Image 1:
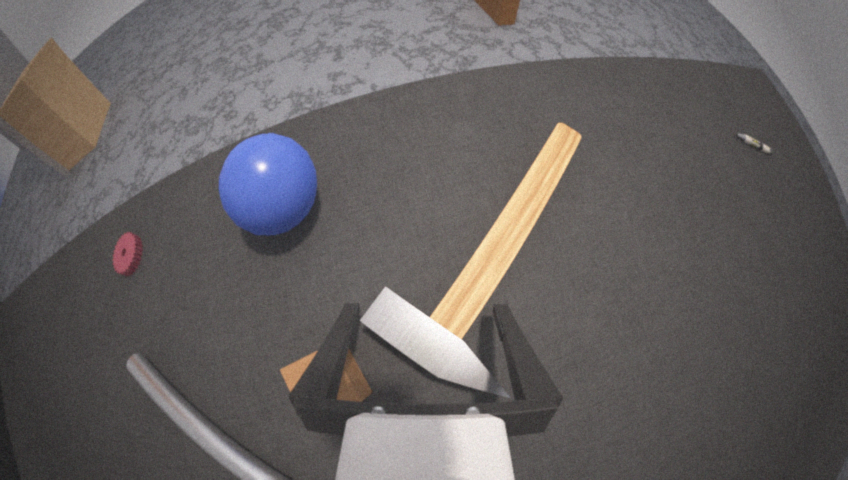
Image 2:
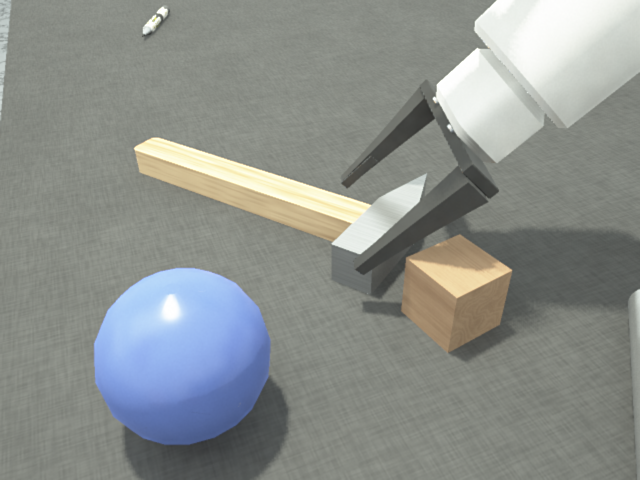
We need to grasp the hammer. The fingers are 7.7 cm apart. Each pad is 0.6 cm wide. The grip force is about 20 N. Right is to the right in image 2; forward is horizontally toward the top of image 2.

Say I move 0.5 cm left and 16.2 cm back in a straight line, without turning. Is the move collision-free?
No
